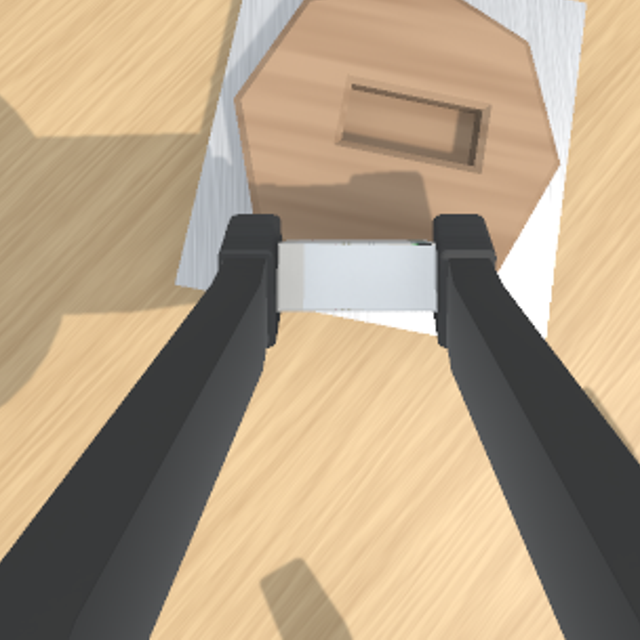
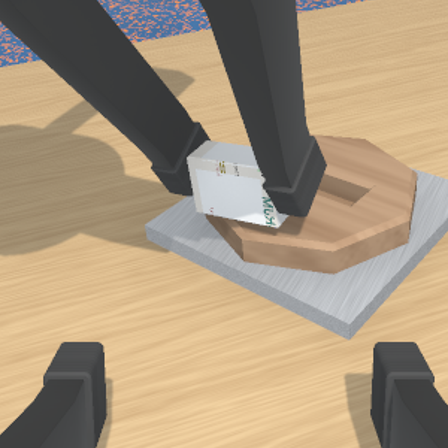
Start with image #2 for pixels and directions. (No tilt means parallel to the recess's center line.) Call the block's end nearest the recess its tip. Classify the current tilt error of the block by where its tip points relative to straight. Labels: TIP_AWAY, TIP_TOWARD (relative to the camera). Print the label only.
TIP_TOWARD
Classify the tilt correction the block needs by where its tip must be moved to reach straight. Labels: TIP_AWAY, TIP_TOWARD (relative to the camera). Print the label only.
TIP_AWAY
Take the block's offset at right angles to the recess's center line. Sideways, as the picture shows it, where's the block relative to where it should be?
Too far left
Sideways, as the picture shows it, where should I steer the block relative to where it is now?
Further right
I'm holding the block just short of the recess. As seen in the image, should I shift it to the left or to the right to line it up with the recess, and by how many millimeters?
To the right, 25.9 mm
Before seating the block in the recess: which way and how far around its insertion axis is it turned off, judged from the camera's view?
counterclockwise 11°
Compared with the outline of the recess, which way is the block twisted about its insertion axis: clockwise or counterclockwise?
It's twisted counterclockwise.
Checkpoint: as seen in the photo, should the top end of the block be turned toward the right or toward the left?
right
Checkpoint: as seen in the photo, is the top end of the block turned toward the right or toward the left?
left
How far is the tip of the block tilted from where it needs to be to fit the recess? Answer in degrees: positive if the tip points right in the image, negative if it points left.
+3°
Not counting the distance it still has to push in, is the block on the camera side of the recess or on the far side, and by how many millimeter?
On the camera side, 21.8 mm.
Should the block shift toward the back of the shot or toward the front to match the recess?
Toward the back
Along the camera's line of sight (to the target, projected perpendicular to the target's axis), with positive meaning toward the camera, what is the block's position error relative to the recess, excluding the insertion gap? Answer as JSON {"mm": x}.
{"mm": 21.8}
